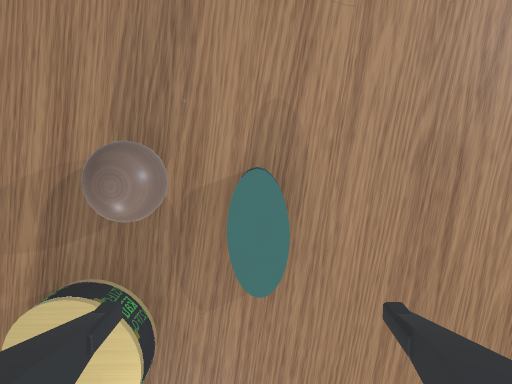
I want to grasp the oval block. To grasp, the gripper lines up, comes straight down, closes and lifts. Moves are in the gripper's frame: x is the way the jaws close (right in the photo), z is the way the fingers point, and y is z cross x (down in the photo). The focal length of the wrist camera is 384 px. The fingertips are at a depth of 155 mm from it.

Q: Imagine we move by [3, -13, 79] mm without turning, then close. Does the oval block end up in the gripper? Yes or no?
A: No

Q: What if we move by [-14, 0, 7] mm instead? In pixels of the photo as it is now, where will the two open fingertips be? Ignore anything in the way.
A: [96, 302] and [344, 303]

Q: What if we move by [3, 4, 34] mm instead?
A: [154, 288] and [367, 288]

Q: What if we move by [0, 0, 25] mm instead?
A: [141, 287] and [366, 288]

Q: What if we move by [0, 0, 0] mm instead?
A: [121, 310] and [381, 311]

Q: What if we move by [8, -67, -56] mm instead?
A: [55, 143] and [498, 140]

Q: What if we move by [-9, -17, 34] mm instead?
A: [127, 247] and [343, 247]

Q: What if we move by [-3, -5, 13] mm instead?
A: [126, 287] and [366, 287]

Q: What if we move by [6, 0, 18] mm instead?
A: [150, 293] and [384, 293]
